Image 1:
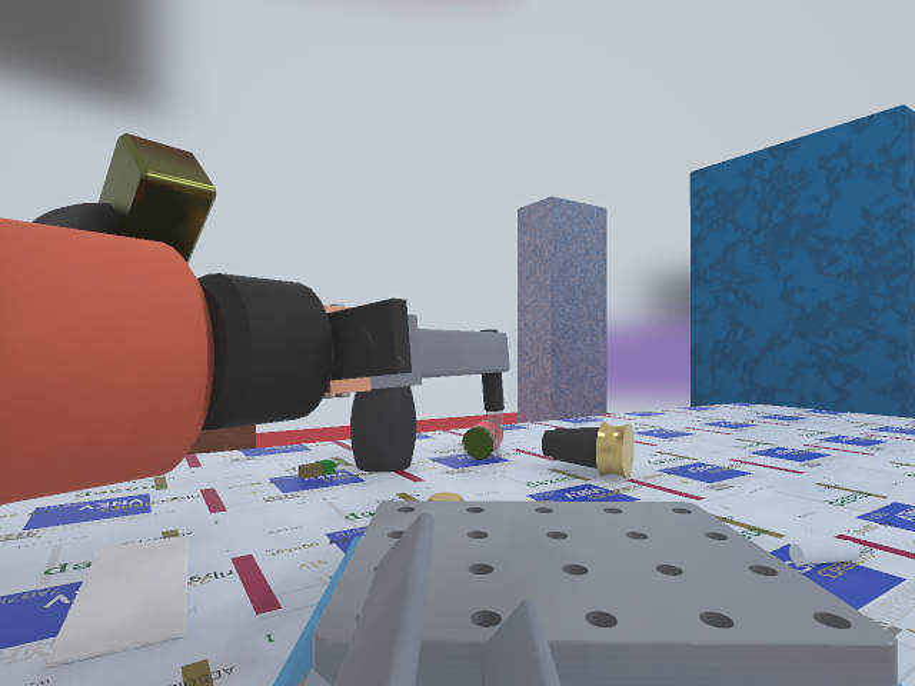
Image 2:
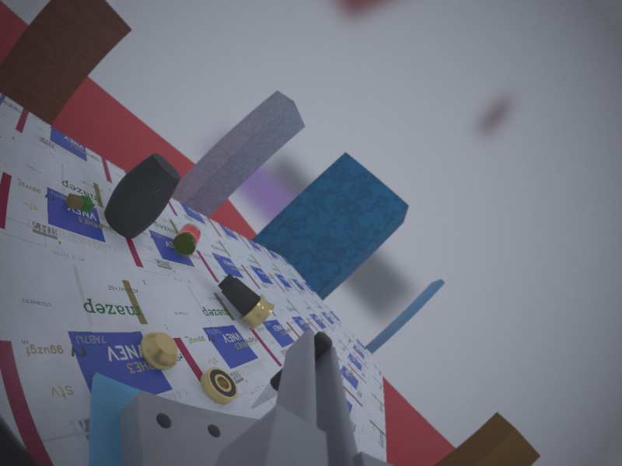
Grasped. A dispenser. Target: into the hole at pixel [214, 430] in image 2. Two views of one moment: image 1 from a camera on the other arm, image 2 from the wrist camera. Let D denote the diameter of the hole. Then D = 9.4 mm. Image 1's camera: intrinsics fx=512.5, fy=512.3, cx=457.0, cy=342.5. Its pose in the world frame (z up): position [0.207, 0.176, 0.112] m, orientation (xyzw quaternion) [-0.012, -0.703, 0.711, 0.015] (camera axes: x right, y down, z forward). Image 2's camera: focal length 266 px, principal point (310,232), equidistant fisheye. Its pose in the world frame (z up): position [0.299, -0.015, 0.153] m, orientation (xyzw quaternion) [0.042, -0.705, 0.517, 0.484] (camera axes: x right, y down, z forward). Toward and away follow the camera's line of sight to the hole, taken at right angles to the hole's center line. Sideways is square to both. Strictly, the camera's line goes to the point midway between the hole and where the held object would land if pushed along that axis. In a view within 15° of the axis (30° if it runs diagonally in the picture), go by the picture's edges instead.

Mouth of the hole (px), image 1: (475,510)
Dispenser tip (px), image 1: (497,455)
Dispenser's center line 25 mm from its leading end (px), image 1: (494,406)
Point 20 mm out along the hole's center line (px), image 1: (475,469)
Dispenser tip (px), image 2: (252,407)
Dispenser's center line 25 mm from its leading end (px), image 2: (278,383)
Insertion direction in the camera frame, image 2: [-0.73, 0.69, 0.00]
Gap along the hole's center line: 25.6 mm
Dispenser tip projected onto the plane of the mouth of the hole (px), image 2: (226,425)
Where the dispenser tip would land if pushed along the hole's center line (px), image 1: (497,506)
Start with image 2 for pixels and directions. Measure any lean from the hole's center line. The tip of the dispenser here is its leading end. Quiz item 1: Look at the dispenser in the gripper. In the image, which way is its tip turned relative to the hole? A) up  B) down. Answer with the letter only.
B
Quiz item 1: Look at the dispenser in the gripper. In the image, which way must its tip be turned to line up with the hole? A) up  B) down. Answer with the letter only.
A
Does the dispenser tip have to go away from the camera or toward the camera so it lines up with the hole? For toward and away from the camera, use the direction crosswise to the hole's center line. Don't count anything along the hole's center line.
Toward
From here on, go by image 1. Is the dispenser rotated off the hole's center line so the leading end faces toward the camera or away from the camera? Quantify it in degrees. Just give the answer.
3° toward
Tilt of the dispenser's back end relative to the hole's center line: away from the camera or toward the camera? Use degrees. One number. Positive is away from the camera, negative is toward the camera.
3
